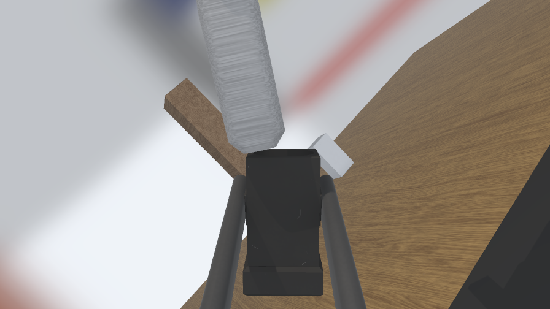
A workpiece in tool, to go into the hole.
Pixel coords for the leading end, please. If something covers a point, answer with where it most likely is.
(259, 149)

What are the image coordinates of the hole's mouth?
(283, 152)

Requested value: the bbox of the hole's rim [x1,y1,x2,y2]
[252, 149, 313, 155]

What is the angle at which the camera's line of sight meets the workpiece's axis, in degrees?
81°

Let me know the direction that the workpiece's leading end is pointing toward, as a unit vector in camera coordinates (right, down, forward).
[0.21, 0.96, 0.19]

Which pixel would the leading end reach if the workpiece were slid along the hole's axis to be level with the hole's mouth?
(259, 158)

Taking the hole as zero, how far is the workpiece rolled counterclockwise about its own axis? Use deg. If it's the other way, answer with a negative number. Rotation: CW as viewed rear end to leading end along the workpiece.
1

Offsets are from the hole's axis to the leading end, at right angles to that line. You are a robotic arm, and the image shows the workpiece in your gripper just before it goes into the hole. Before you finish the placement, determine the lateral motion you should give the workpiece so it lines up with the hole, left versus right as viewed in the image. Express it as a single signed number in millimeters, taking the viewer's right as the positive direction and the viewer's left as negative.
+7 mm

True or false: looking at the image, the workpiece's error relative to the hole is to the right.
False

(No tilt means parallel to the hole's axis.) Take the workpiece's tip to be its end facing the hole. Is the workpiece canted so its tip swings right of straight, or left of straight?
Right

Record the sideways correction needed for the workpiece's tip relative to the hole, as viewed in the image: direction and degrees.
Left, 12°

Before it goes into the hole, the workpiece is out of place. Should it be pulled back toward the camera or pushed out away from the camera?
Pushed out

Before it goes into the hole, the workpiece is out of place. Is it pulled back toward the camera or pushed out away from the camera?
Pulled back

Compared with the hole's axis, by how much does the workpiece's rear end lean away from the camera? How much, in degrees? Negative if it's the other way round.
0
